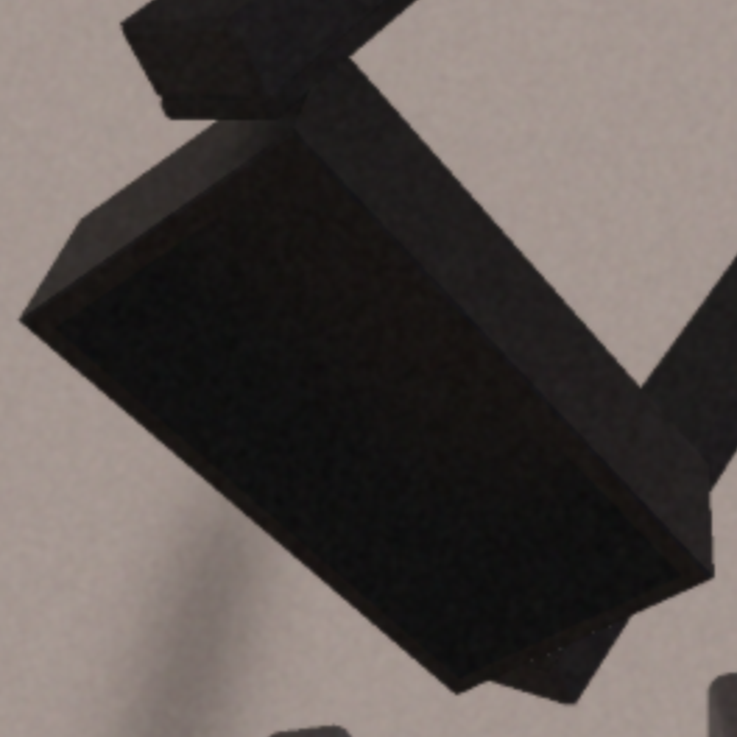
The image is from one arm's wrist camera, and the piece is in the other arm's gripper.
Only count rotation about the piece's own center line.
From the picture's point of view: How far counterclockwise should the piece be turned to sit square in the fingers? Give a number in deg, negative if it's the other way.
-18
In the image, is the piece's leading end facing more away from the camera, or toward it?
toward
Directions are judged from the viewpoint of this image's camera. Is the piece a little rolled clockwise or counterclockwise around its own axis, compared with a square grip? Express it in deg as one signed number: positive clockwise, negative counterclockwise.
-18
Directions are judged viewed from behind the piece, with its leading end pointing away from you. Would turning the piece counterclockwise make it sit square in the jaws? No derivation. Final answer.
yes
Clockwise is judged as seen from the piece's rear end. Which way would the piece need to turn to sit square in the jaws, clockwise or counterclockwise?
counterclockwise
